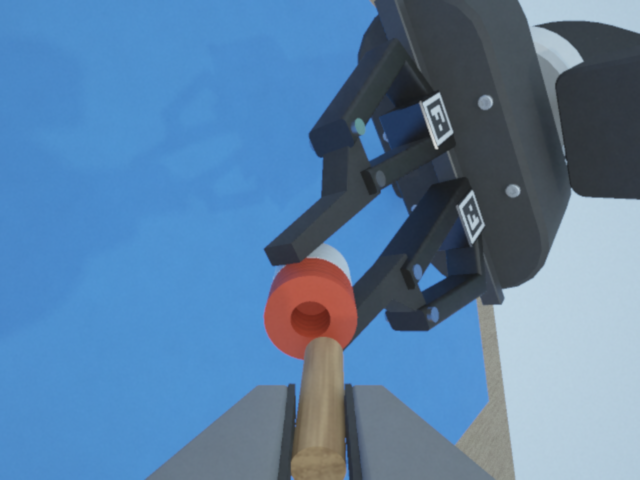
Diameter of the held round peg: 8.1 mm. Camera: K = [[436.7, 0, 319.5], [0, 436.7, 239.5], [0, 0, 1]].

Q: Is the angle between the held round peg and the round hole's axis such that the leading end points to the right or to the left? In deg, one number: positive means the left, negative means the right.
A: -2

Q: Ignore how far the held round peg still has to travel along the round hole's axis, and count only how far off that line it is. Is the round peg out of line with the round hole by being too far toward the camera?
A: No

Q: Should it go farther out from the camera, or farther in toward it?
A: Farther in toward the camera, 6.8 mm.

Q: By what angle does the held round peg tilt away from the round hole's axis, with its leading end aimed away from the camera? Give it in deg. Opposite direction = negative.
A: 0

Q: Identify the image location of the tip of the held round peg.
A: (323,354)

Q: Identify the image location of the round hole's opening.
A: (310,319)

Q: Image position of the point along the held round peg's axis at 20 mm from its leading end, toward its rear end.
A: (320,418)

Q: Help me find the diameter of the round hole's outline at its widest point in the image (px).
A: 40

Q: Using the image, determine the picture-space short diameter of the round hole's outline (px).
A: 36

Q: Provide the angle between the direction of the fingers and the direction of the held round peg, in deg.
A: 2

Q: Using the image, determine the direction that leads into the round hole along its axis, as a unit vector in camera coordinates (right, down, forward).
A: [0.00, -0.29, 0.96]

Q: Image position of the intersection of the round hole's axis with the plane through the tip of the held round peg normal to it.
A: (310,325)

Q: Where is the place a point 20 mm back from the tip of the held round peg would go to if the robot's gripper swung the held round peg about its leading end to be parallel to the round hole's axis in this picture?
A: (324,418)

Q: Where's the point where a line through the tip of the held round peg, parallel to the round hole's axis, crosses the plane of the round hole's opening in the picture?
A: (323,348)

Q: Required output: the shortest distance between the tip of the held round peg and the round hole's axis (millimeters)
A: 7.4
